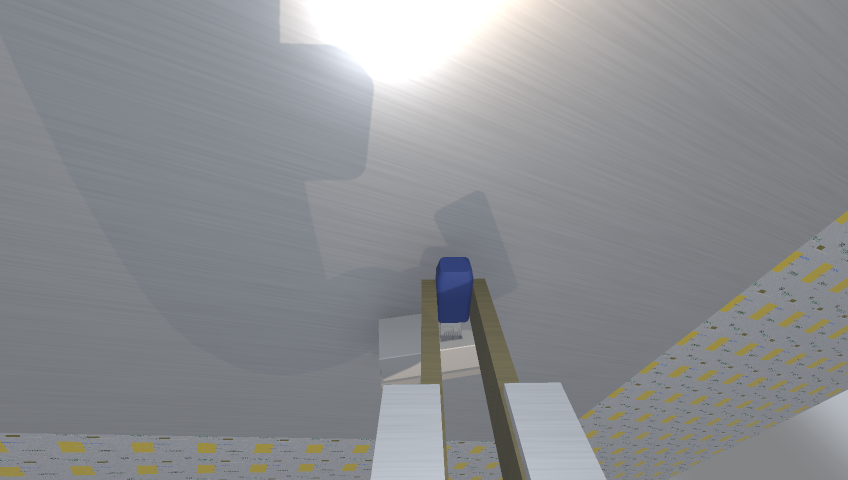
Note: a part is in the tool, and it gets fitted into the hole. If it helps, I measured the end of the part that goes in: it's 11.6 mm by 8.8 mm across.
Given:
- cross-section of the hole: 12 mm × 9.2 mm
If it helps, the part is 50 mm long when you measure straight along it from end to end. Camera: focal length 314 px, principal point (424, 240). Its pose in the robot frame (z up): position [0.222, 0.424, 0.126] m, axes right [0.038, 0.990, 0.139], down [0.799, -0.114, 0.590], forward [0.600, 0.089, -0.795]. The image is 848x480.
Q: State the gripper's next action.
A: Turn the part 8° counterclockwise, as seen from its tail end. Then push it straight in.
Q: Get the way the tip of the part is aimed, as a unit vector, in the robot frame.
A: [1.00, -0.02, -0.03]
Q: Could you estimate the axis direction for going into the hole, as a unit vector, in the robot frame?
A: [1.00, 0.00, 0.00]
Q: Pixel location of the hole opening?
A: (450, 334)
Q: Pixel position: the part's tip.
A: (450, 330)
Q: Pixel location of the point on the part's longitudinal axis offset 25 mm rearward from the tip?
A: (452, 300)
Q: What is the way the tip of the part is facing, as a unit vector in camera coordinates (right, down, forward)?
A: [0.01, 0.78, 0.62]
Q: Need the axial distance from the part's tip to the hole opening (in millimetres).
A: 3.7
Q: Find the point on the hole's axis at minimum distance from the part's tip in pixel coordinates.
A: (450, 330)
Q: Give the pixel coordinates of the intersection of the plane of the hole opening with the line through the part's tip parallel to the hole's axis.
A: (450, 334)
